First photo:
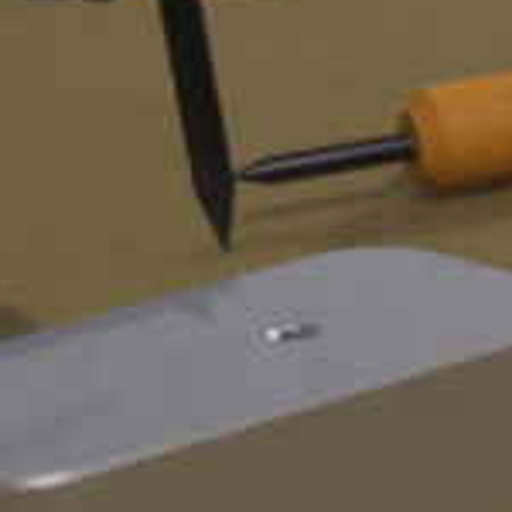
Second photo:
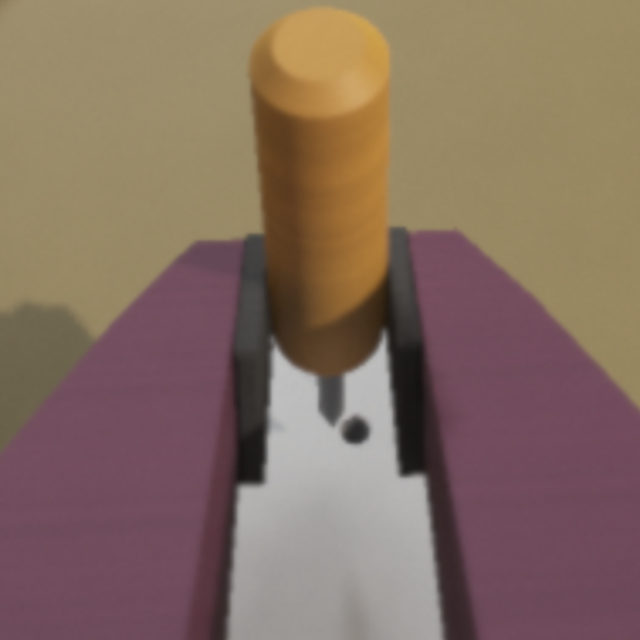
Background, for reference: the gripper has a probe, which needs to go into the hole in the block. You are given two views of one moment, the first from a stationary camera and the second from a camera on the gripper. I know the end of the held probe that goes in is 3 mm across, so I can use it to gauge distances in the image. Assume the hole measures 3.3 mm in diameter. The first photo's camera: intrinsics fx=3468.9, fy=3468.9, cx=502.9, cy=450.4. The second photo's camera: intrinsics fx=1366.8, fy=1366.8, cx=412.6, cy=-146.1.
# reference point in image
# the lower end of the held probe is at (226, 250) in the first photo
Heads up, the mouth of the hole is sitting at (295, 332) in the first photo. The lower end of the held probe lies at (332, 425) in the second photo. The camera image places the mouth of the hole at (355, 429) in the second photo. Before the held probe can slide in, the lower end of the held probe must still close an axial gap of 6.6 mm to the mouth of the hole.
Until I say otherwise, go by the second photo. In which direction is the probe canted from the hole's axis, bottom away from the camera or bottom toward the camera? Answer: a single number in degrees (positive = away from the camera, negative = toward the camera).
1.3

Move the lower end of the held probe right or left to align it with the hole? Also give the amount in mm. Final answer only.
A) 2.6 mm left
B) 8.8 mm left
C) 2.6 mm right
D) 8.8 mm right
C

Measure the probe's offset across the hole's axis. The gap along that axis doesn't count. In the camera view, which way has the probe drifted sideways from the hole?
To the left

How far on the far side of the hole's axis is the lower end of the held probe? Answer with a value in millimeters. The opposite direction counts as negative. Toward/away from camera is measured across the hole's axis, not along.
-3.4

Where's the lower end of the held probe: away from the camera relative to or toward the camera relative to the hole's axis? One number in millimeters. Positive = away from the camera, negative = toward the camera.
-3.4

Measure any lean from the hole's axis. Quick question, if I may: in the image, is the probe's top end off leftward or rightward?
It is off 5.0° leftward.

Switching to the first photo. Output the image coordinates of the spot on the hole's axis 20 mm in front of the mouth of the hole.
(265, 61)

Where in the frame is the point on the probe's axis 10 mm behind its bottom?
(200, 114)

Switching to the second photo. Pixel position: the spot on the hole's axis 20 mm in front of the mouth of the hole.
(370, 339)

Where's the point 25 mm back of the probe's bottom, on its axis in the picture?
(328, 307)

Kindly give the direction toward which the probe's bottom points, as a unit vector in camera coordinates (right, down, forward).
[-0.02, 0.75, 0.66]

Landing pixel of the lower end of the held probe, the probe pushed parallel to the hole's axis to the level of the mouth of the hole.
(328, 453)

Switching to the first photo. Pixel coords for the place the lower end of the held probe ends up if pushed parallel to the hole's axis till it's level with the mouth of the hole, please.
(236, 338)
